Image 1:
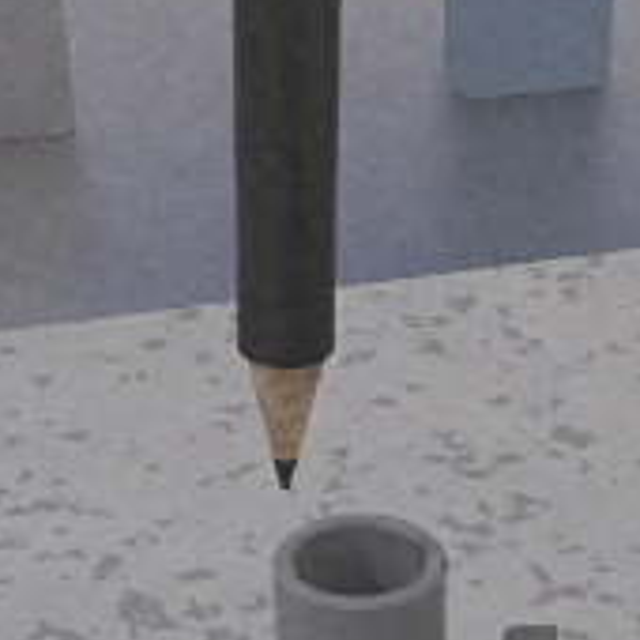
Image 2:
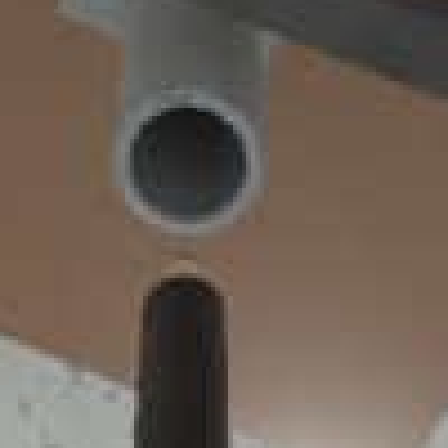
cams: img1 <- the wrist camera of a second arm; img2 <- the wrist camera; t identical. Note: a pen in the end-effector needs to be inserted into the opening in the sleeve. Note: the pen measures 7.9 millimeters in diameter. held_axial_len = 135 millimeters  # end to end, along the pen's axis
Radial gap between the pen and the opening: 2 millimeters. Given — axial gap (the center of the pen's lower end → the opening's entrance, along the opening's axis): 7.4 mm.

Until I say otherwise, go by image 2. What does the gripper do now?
Swing the pen's back end 2° further from the camera, pivoting on its leading end. Shift the pen 6.2 mm nearer to the camera. Then guide it straight in.
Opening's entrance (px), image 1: (359, 556)
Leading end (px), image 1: (285, 487)
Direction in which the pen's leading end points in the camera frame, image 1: [-0.08, 0.81, 0.58]
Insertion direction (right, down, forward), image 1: [-0.03, 0.82, 0.58]
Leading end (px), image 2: (185, 255)
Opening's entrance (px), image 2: (187, 165)
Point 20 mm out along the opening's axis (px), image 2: (183, 254)
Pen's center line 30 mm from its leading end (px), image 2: (182, 399)
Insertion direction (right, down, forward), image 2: [-0.01, -0.63, 0.78]
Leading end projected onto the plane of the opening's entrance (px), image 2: (186, 223)
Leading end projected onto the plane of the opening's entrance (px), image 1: (288, 560)

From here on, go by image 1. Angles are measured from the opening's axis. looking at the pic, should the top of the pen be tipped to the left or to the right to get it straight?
left
